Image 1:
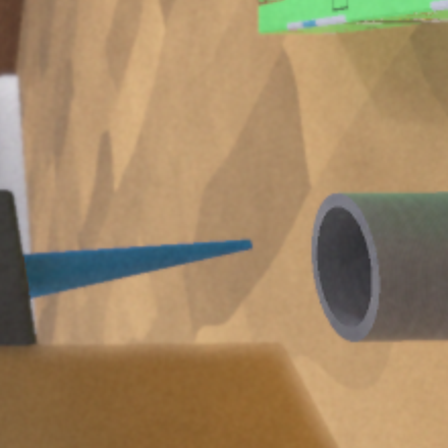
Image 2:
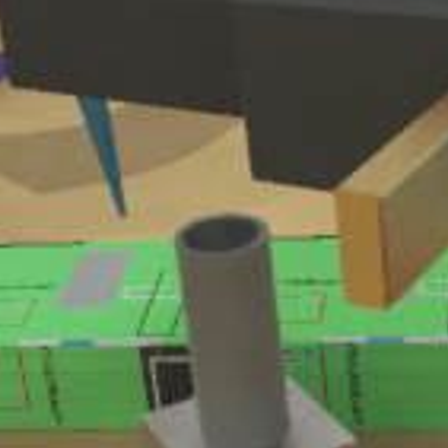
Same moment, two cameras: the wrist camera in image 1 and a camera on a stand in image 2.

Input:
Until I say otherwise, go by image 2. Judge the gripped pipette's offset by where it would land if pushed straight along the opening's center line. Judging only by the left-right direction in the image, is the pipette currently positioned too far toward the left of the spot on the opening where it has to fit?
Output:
Yes
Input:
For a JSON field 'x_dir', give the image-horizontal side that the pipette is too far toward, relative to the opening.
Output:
left
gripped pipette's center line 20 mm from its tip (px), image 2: (98, 120)
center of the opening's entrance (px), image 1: (342, 266)
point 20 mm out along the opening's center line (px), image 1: (173, 267)
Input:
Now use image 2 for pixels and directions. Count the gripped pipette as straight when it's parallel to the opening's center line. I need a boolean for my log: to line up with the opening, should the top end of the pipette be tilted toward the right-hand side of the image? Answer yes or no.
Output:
yes
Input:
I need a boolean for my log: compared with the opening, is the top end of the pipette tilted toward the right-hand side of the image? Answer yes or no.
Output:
no
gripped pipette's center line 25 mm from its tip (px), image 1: (71, 269)
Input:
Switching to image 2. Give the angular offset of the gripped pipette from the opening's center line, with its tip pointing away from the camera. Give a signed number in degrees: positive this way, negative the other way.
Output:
7
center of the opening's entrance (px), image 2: (221, 234)
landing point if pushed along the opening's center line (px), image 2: (126, 238)
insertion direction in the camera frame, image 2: [0.14, 0.90, 0.41]
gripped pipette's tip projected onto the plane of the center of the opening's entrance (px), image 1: (284, 243)
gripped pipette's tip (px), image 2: (123, 215)
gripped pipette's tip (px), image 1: (250, 244)
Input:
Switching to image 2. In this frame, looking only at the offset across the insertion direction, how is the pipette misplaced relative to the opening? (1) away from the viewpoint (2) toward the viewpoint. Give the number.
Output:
1
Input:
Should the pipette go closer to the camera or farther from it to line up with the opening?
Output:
Closer
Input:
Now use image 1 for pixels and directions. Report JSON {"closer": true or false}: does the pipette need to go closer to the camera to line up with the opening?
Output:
{"closer": true}
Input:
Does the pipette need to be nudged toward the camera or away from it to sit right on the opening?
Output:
Toward it
